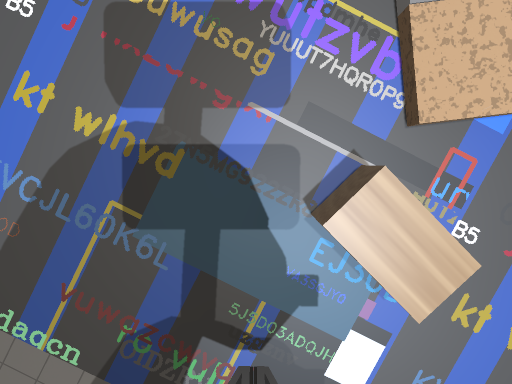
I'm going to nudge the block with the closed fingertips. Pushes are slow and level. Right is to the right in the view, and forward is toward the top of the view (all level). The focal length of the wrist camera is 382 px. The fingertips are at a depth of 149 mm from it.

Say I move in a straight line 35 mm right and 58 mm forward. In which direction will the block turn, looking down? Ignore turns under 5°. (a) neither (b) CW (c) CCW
b

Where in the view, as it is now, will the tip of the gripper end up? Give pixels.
[346, 225]
